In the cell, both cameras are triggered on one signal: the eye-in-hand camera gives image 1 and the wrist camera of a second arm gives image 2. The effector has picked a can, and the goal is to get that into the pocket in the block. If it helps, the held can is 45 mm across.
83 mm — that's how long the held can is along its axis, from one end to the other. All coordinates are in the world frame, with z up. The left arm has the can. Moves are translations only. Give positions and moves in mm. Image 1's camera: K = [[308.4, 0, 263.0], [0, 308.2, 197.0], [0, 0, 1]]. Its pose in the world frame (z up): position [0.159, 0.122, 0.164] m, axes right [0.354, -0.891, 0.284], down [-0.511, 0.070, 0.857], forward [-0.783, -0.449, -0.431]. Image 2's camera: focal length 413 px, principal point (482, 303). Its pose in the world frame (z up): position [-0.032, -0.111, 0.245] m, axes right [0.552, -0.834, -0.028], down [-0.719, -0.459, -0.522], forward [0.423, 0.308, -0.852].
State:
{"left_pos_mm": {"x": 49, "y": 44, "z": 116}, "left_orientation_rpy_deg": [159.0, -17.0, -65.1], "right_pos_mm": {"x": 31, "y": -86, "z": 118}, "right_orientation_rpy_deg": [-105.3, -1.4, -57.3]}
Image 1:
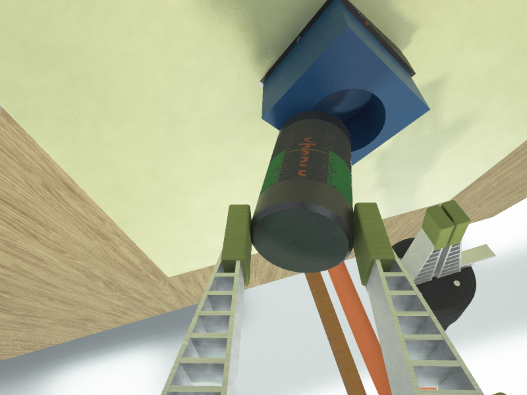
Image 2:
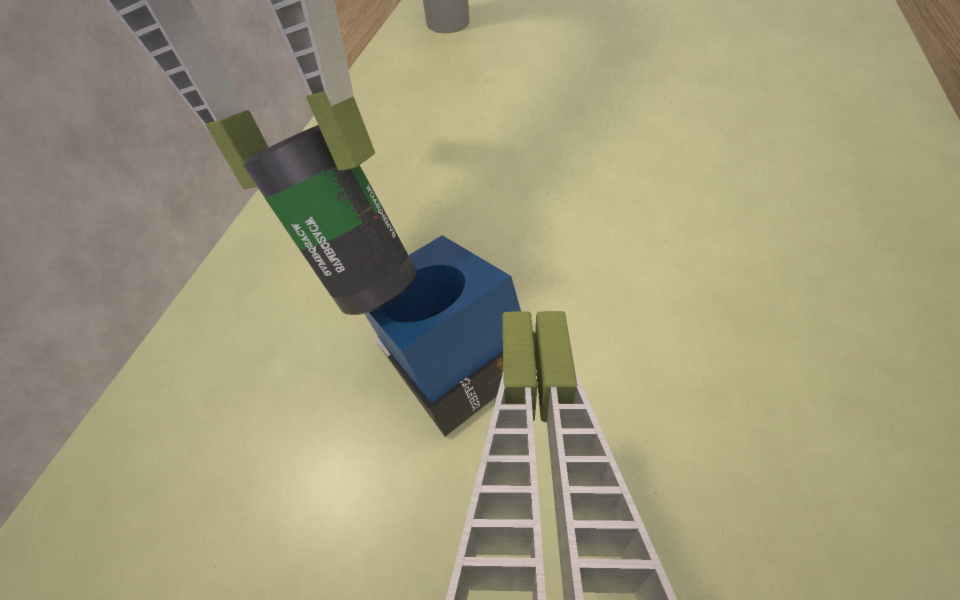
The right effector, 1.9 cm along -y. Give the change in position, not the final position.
{"x": 0, "y": -19, "z": 0}

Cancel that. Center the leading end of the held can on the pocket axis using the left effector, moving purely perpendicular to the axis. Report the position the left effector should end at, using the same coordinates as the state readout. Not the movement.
{"x": 64, "y": 29, "z": 120}
